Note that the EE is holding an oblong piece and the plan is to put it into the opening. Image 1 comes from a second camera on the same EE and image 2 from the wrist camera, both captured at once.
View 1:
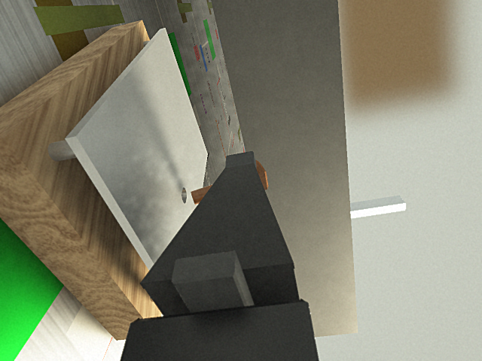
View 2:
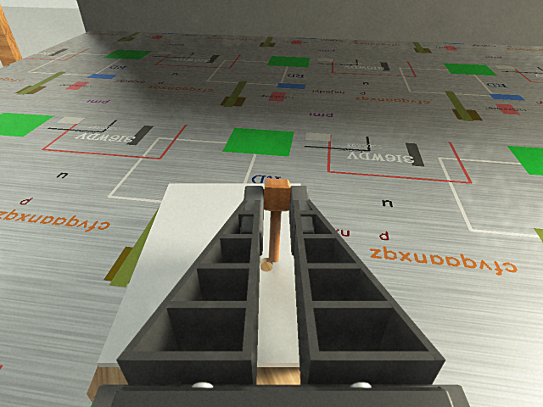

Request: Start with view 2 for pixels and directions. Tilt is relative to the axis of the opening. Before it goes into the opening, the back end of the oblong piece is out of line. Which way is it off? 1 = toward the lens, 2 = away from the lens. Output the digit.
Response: 2

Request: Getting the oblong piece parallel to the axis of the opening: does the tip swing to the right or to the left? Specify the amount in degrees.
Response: Right, 2°

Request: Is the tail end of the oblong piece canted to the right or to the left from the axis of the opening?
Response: Right

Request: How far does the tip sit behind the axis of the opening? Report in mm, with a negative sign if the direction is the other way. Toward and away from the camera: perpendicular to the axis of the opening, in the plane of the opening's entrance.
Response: 1

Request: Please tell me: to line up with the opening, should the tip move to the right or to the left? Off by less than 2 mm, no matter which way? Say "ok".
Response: Left

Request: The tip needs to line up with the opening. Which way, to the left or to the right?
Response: Left
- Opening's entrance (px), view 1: (184, 195)
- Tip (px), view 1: (192, 198)
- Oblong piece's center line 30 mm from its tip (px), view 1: (252, 177)
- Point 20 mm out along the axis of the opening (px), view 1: (226, 188)
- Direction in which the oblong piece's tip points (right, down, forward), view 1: [-0.94, 0.32, -0.14]
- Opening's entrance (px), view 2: (266, 264)
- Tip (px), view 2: (273, 258)
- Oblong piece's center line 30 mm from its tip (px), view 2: (276, 195)
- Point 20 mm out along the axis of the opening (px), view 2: (266, 231)
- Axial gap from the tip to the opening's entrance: 3 mm
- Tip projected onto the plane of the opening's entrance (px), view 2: (273, 262)
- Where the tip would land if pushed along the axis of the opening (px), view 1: (186, 199)
